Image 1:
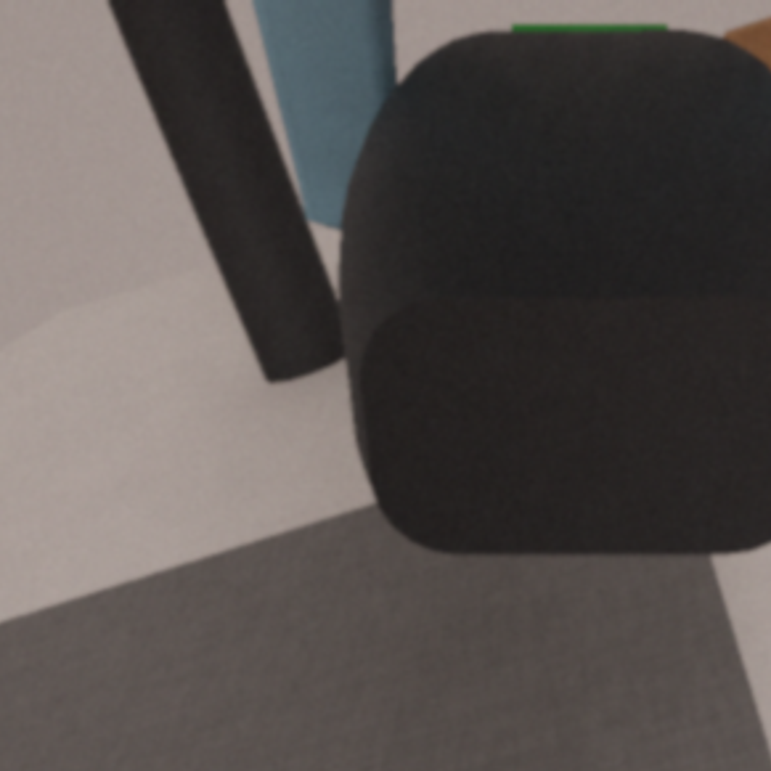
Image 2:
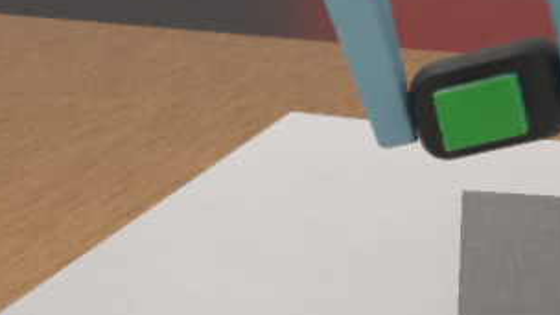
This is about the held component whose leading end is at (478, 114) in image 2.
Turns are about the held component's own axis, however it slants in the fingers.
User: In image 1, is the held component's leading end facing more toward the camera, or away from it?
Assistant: away
